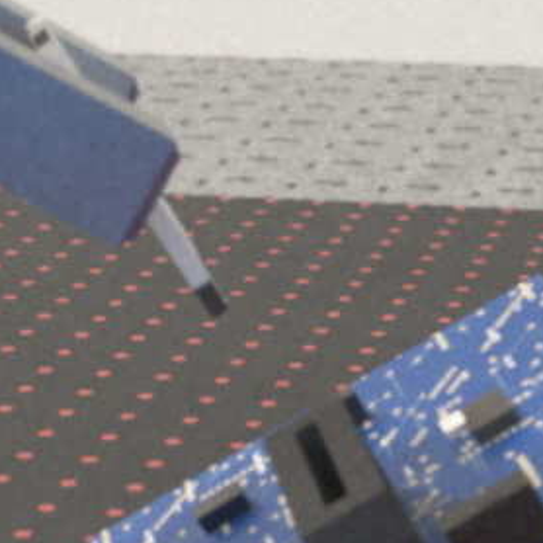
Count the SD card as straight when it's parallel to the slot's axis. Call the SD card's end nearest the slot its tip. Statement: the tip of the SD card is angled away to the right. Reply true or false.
true
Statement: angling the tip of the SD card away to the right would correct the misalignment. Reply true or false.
false
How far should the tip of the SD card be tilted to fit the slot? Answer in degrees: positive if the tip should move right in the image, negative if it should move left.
-2°
